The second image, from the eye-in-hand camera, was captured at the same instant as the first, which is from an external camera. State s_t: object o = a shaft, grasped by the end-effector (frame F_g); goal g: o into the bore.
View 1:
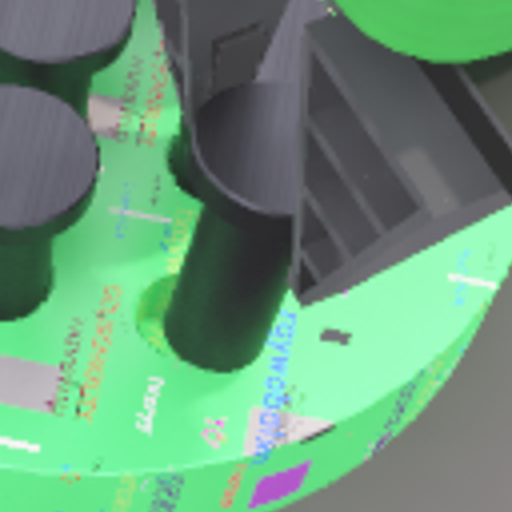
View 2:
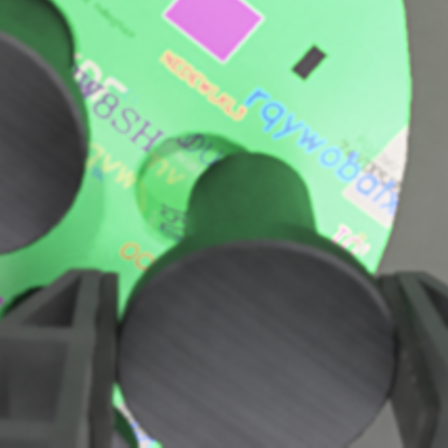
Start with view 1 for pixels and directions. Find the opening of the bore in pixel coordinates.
[190, 313]

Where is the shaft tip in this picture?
[213, 331]

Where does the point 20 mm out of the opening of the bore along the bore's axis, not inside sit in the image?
[211, 236]

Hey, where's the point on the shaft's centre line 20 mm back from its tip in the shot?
[247, 245]

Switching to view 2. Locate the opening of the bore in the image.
[198, 194]

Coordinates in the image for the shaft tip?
[249, 210]

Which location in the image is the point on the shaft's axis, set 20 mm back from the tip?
[252, 275]

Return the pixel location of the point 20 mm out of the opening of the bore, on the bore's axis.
[199, 272]

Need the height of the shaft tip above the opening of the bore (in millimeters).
3.9

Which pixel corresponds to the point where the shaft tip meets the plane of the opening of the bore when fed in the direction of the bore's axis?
[248, 196]

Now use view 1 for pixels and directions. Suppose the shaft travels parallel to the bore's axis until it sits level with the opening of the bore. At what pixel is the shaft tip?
[209, 345]

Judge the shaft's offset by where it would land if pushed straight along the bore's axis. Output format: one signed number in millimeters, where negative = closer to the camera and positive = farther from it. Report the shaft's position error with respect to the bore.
-5.2

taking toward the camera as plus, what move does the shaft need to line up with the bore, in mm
-5.2 mm

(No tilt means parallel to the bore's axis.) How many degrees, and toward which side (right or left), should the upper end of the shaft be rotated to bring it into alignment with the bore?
3° to the left

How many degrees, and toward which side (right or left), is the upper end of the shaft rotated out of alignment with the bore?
3° to the right

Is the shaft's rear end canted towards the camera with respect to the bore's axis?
no

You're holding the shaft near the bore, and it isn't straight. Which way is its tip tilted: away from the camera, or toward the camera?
toward
